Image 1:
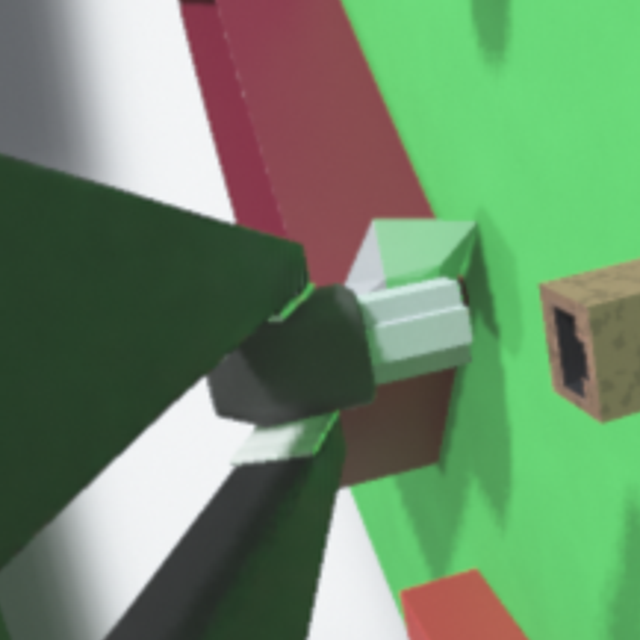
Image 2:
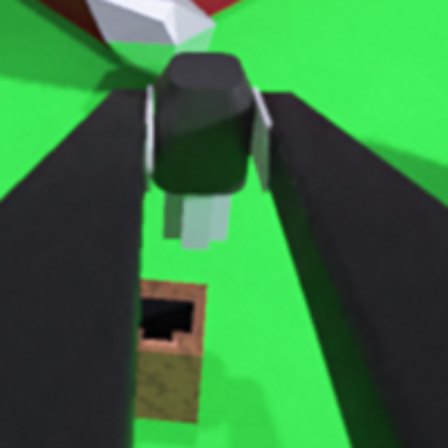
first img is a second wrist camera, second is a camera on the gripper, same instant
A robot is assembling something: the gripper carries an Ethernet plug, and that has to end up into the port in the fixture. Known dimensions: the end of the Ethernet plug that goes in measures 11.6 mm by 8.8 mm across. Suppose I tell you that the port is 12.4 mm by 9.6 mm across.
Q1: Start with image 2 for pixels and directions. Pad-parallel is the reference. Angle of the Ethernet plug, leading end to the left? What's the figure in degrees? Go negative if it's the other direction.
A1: 1
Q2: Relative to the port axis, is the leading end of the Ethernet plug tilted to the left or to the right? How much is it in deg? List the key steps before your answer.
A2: Leading end at (193, 227)
30 mm back along its center line: (203, 101)
If it were straight, that would be at (201, 100)
The difference has a component of 2.6 px to the right
At about 6.14 px/mm, that's 2.6 / 6.14 = 0.4 mm
Its back end leans asin(0.4 / 30) = 1° that way, so its leading end points to the left
Final answer: 1° left
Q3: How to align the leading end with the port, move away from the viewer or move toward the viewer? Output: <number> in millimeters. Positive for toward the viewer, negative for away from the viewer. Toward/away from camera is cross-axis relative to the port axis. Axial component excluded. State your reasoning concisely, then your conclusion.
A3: Image 2: leading end at (193, 227), port at (160, 314)
Image 1: leading end at (458, 319), port at (569, 351)
Let g be the gap along the axis, d the offset away from image 2's camera, and s the offset to the right in image 2
s ≈ 5.5 mm
In image 2 it looks 15.7 mm out along the axis: 0.61 g + 0.79 d - 0.02 s = 15.7
In image 1 it looks 14.0 mm out along the axis: 0.93 g + 0.35 d - 0.11 s = 14.0
Solving: g = 11.5 mm, d = 11.1 mm
Final answer: 11.1
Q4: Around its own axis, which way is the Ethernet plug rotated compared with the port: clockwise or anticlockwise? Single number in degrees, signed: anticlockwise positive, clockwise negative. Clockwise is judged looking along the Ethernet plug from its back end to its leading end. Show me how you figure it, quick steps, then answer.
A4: Across its leading end, its midline runs from (162, 226) to (225, 228)
Matched to the port, that would run from (162, 224) to (225, 230)
So it's rolled about 5° anticlockwise
Final answer: 5
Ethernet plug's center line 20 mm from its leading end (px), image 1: (323, 349)
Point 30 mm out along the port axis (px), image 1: (360, 405)
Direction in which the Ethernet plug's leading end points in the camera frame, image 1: [0.91, -0.16, 0.38]
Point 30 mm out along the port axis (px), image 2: (163, 197)
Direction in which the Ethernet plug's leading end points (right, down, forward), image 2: [-0.03, 0.78, 0.62]
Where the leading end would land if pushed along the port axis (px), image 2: (191, 268)
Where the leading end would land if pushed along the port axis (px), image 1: (532, 301)
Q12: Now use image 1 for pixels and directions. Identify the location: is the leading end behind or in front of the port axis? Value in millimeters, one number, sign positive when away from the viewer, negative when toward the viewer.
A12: 9.1
